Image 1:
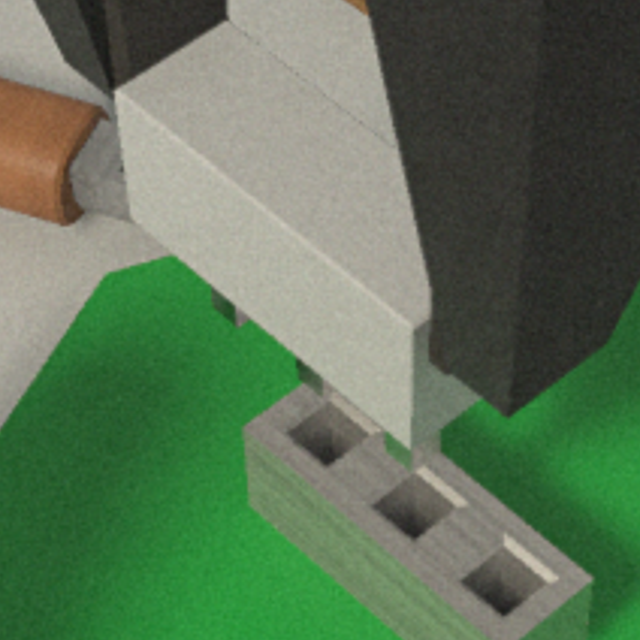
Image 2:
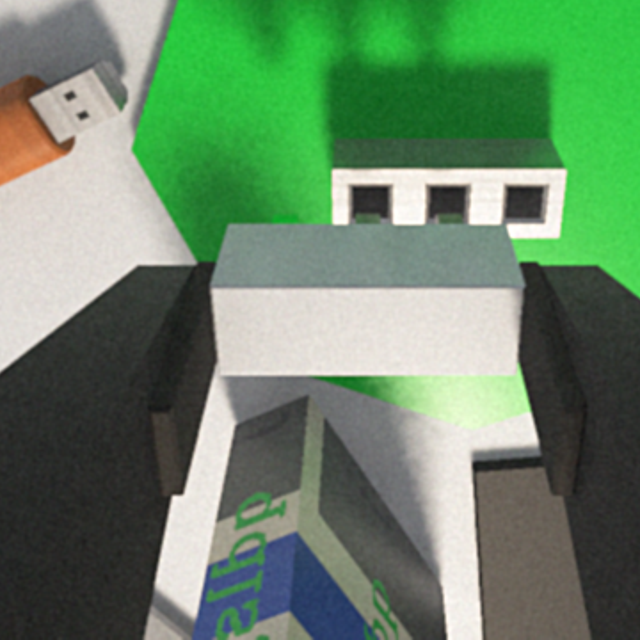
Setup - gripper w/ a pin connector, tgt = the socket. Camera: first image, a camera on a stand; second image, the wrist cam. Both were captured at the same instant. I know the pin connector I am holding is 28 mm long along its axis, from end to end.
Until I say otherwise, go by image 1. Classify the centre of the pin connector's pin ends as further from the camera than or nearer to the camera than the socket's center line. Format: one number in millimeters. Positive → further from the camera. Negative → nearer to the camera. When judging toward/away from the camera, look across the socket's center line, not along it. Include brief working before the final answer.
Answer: Image 1: leading end at (324, 378), socket at (414, 501)
Image 2: leading end at (367, 224), socket at (447, 204)
Let g be the gap along the axis, d the offset away from image 1's camera, and s the offset to the right in image 1
s ≈ -8.3 mm
In image 1 it looks 11.5 mm out along the axis: 0.6 g + 0.8 d + 0.02 s = 11.5
In image 2 it looks 0.9 mm out along the axis: 0.46 g - 0.72 d - 0.53 s = 0.9
Solving: g = 7.0 mm, d = 9.3 mm
Final answer: 9.3

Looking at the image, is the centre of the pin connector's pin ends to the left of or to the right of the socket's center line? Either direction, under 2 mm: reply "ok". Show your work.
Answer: Leading end at (324, 378), socket at (414, 501)
Gap along the axis ≈ 7.1 mm
Pushed straight in, it lands at (326, 425)
Its miss has a component of 86.9 px to the left
Scale that way ≈ 10.48 px/mm
Offset = 86.9 / 10.48 = 8.3 mm
Final answer: Left

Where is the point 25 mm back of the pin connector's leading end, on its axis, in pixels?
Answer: (316, 188)

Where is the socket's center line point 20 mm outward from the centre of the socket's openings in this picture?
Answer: (415, 364)

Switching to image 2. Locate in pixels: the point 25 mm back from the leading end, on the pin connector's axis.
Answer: (367, 320)

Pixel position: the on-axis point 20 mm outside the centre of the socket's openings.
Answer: (459, 270)

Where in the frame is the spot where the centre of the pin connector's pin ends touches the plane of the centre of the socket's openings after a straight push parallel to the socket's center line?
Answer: (367, 203)
